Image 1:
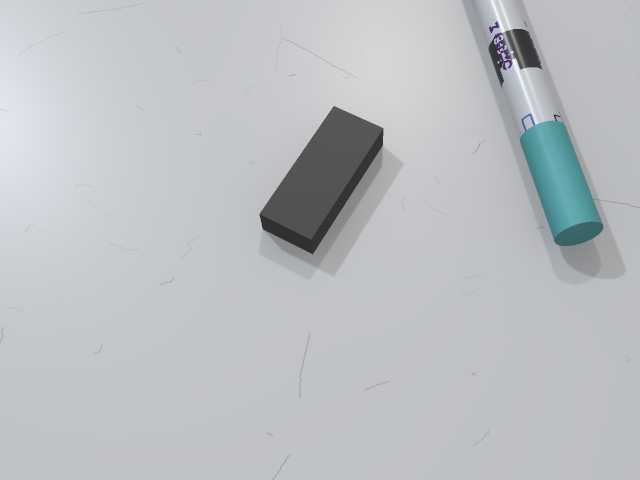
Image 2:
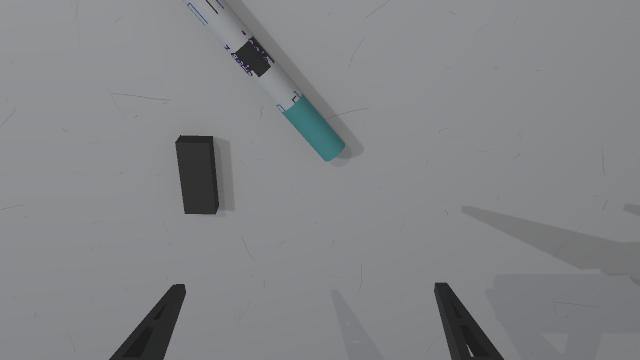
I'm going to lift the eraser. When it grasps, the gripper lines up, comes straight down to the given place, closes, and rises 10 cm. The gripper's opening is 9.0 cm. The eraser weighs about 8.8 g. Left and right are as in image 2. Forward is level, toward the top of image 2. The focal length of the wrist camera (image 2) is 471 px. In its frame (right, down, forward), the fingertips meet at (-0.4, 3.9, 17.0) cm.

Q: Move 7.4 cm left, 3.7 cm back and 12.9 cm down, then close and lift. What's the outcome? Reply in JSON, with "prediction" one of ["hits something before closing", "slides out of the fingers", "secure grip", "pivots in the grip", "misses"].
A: {"prediction": "secure grip"}

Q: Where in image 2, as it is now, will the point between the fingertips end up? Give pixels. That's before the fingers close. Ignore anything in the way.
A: (200, 194)
